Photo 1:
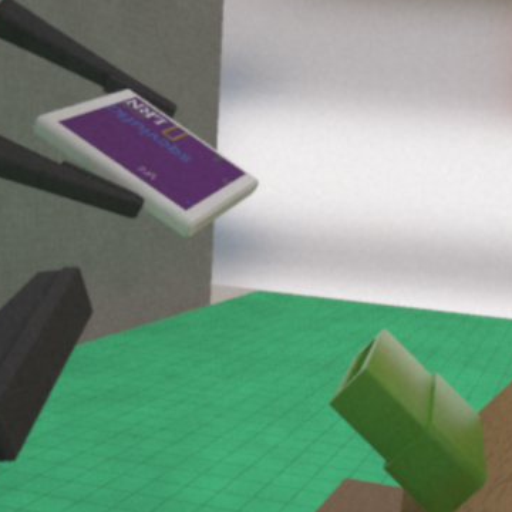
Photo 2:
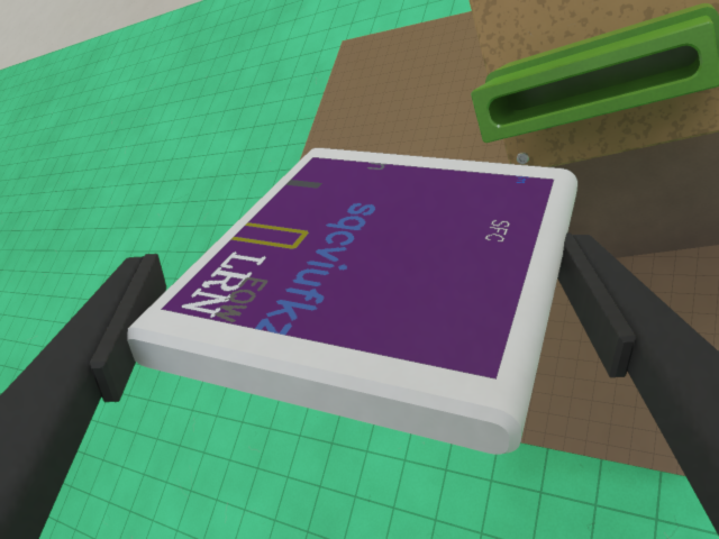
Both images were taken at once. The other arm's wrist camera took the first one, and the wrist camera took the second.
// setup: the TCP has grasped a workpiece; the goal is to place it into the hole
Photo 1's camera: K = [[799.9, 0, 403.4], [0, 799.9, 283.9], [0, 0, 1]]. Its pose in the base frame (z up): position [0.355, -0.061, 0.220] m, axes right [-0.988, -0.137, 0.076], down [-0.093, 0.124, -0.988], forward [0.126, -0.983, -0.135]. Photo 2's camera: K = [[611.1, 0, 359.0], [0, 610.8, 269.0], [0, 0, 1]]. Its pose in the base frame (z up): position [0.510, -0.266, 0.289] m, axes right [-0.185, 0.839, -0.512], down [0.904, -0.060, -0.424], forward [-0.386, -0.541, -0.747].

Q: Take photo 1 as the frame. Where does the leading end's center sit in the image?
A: [226, 207]

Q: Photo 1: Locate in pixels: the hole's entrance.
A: [359, 361]

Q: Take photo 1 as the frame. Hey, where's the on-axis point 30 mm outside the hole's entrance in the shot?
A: [290, 292]

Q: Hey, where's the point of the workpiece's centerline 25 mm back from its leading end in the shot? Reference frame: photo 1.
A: [164, 164]

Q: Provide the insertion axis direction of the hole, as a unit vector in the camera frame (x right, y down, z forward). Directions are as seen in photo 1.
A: [0.70, 0.71, 0.05]

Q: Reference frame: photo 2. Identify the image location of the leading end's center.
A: [433, 172]

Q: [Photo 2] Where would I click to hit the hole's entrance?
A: [585, 89]

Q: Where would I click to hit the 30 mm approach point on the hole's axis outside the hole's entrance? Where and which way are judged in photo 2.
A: [567, 111]

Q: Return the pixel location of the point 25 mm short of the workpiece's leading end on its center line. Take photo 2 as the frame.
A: [388, 244]

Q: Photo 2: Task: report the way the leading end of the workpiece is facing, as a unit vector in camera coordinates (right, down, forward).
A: [0.37, -0.56, 0.74]

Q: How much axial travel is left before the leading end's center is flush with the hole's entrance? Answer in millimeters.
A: 65.4 mm

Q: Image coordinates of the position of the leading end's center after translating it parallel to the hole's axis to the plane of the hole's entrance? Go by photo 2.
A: [512, 107]

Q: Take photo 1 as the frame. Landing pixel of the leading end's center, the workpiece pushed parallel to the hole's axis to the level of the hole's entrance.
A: [366, 348]

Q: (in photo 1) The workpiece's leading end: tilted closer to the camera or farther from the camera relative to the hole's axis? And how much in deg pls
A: 2.8° closer

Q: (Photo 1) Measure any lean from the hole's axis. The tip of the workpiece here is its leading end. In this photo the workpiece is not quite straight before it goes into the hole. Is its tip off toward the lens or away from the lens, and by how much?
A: Toward the lens, 2.8°

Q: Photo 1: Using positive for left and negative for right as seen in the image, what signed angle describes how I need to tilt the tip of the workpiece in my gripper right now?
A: 10.3°

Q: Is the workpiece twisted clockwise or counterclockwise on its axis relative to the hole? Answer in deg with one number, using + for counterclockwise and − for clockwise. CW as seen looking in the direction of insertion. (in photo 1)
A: -18.8

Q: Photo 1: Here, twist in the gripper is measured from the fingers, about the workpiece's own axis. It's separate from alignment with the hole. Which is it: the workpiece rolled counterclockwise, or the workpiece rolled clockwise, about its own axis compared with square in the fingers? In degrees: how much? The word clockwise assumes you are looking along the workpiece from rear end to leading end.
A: 2.8° counterclockwise

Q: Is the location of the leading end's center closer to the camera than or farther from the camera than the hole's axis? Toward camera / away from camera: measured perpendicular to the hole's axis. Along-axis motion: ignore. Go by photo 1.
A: farther

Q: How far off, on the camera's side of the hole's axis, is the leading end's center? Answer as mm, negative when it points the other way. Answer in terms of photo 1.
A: -18.3
